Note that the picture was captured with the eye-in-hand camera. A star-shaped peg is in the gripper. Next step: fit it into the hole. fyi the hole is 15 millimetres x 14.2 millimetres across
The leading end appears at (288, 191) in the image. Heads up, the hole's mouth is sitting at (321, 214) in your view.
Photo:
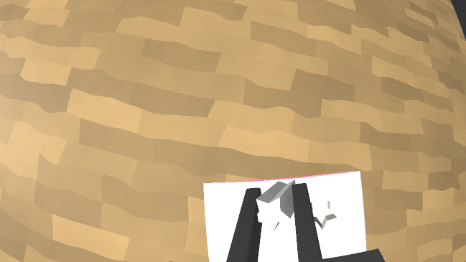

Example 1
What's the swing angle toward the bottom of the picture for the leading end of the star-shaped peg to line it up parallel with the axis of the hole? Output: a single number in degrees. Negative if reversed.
10

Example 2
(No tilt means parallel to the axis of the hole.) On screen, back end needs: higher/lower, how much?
Higher, 10°

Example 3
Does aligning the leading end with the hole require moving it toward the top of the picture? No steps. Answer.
No

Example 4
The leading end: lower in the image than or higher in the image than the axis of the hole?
Higher

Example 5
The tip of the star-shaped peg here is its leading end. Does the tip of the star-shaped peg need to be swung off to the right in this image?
No.

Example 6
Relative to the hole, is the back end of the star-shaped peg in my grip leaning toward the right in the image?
No

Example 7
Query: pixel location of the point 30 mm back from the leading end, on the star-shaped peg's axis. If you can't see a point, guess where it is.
(272, 211)

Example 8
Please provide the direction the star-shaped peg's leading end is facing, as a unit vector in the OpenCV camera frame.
[0.21, 0.13, 0.97]

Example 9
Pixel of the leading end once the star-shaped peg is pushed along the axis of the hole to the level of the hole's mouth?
(291, 190)
